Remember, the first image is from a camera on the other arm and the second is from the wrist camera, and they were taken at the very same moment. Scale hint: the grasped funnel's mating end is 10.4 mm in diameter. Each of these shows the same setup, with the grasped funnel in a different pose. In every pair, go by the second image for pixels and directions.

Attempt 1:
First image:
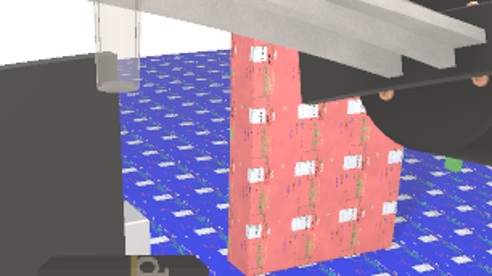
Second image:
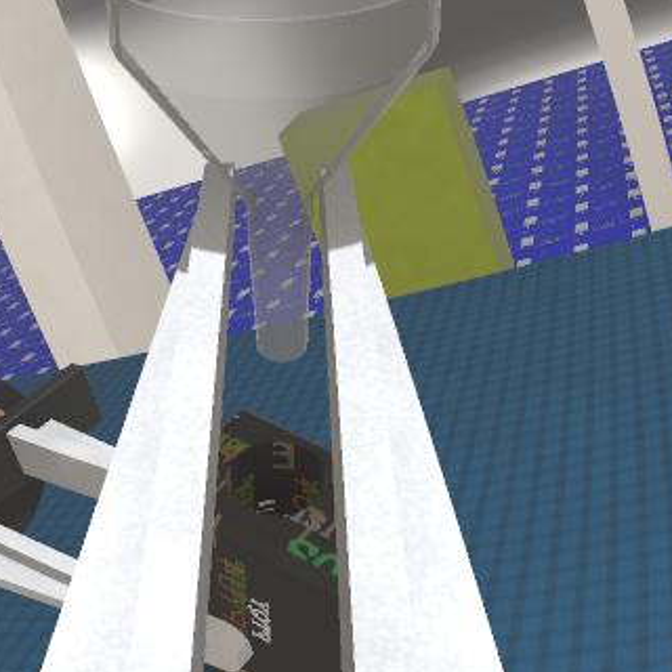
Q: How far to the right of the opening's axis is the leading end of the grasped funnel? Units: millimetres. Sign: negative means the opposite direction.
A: 1
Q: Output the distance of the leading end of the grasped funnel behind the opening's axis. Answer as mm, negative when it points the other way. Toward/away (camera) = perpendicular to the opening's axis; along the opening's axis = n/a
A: -1
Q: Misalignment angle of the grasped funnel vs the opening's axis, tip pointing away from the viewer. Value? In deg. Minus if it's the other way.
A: 0
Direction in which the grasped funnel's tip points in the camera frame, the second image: [0.03, 0.88, 0.47]

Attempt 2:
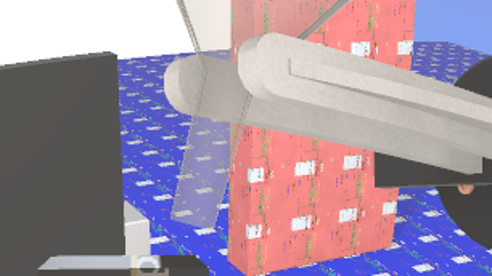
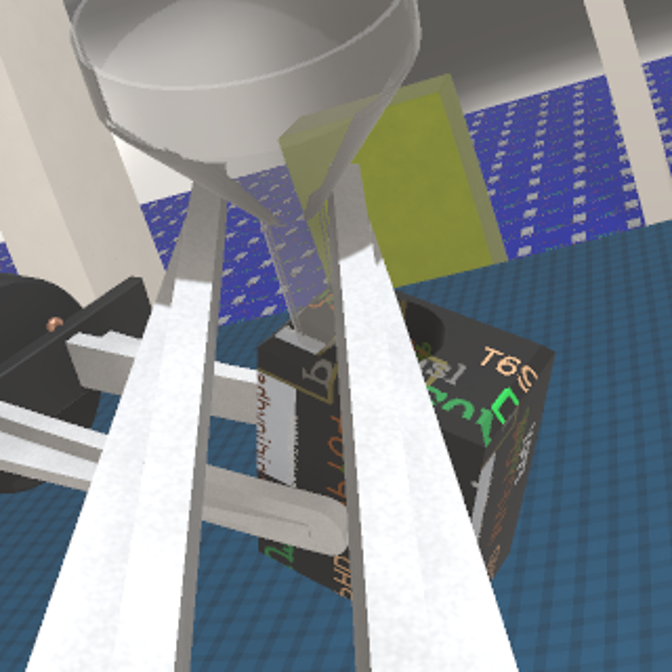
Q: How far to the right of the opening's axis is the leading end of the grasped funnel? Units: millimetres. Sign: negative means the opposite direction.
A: -13
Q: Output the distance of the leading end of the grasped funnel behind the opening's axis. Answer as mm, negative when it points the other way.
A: -9
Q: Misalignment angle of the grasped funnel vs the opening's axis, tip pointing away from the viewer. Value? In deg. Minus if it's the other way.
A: 11
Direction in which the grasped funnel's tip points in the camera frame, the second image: [0.20, 0.79, 0.58]

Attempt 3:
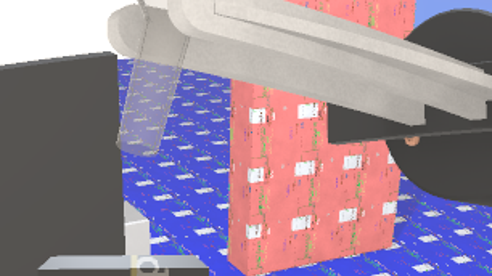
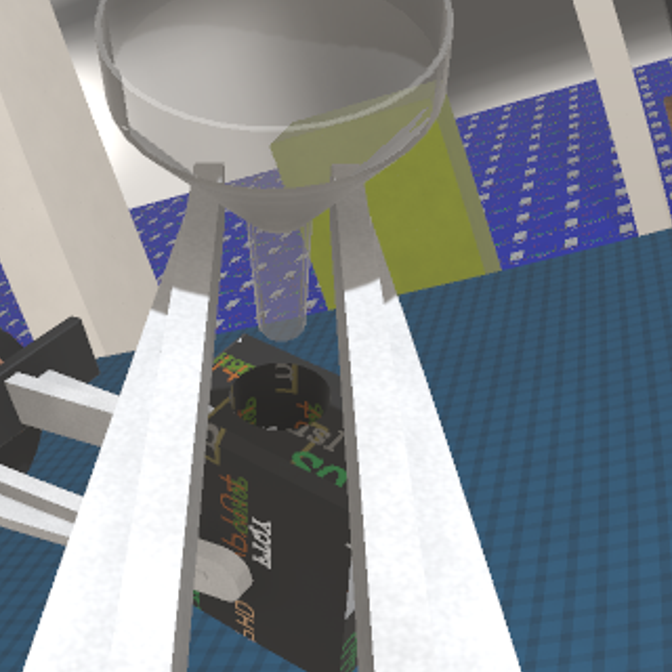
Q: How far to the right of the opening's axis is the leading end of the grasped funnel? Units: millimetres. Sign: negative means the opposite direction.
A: 0
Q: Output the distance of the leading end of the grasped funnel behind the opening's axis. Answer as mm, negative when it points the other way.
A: -5
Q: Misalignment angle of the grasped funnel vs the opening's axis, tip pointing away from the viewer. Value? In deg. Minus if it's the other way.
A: 16
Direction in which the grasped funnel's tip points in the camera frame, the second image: [0.03, 0.73, 0.69]

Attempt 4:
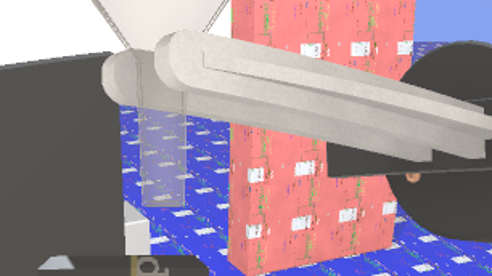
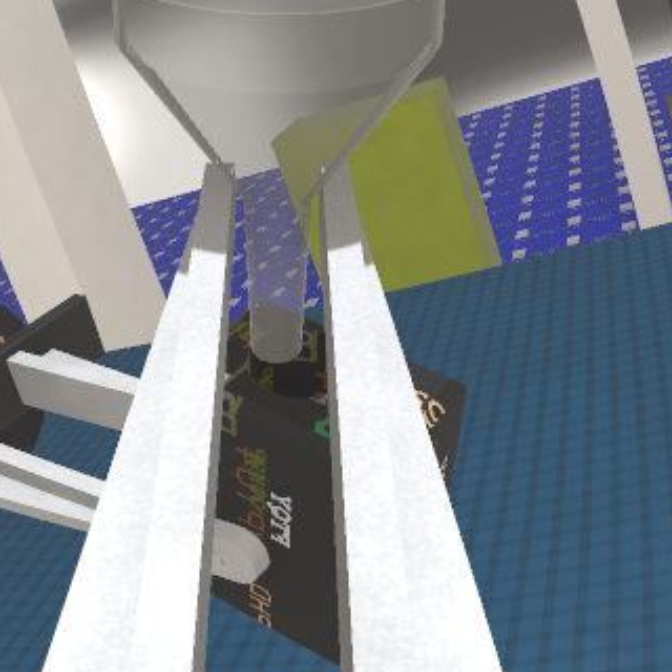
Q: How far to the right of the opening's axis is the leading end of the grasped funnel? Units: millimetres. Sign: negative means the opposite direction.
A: -4
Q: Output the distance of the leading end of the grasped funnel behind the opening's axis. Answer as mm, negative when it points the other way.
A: -8
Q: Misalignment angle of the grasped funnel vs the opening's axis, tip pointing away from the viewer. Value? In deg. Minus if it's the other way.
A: 0
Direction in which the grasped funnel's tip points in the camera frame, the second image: [0.01, 0.89, 0.45]
